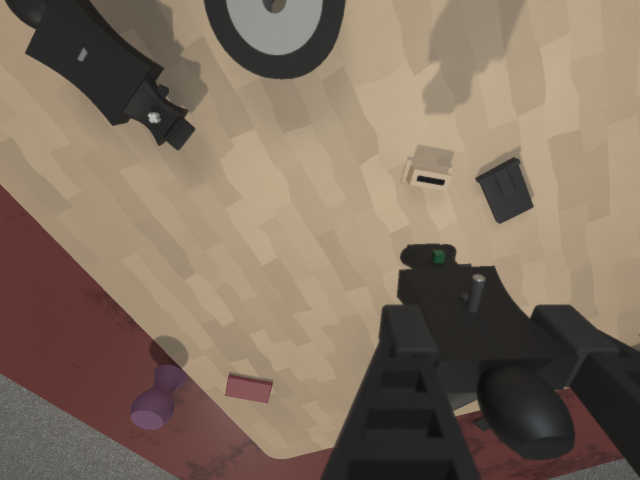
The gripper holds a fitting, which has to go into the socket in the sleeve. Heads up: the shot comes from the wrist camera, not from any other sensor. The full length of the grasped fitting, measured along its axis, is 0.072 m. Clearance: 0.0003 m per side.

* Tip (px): (422, 246)
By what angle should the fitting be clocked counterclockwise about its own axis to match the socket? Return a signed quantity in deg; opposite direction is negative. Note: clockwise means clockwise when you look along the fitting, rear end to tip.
-12
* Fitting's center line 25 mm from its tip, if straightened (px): (445, 285)
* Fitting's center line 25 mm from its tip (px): (446, 285)
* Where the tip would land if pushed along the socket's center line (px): (403, 212)
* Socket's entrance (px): (430, 180)
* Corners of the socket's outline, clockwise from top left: (418, 175), (445, 180), (443, 185), (416, 181)
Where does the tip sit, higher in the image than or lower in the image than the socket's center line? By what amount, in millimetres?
15.6 mm lower
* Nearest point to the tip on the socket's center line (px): (459, 208)
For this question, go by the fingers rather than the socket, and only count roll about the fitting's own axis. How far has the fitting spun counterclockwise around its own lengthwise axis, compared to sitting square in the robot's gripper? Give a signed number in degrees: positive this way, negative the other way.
3
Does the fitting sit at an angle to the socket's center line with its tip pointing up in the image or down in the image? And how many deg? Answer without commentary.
0°
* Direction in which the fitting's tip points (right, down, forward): [0.00, -0.47, 0.88]
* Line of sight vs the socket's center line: 25°
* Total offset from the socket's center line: 18.9 mm
